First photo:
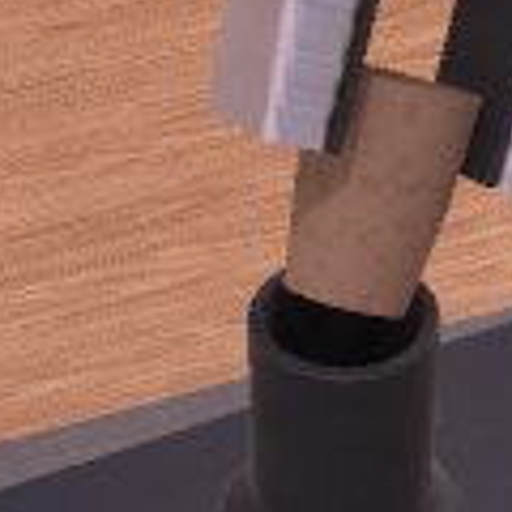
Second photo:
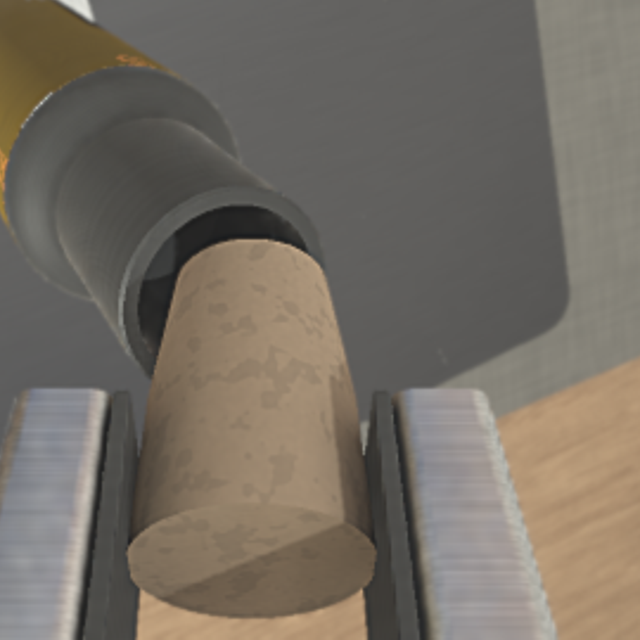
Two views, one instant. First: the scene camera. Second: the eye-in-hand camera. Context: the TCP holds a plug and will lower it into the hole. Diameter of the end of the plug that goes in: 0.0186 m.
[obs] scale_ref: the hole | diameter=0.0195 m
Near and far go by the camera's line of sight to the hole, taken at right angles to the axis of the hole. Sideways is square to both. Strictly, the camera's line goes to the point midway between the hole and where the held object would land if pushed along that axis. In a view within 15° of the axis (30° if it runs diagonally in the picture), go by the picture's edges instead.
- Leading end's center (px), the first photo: [344, 299]
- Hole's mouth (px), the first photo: [344, 314]
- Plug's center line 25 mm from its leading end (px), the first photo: [397, 92]
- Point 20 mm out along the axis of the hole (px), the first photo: [346, 181]
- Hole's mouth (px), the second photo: [228, 294]
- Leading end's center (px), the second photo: [251, 288]
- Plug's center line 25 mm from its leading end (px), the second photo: [251, 543]
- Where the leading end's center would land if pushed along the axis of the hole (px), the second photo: [234, 271]
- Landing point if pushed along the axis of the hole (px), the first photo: [343, 328]
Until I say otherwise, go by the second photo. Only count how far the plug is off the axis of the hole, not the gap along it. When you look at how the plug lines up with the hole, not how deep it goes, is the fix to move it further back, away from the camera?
Yes
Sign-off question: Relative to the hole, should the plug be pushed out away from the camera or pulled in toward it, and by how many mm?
Out away from the camera, 1.5 mm
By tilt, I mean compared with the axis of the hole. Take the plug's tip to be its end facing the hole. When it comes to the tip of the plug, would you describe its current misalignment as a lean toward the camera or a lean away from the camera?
Toward
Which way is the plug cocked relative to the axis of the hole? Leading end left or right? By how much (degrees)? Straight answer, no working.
Right, 34 degrees
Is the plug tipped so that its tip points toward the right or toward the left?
Its tip points toward the right.
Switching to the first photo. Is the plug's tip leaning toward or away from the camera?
It's leaning toward the camera.
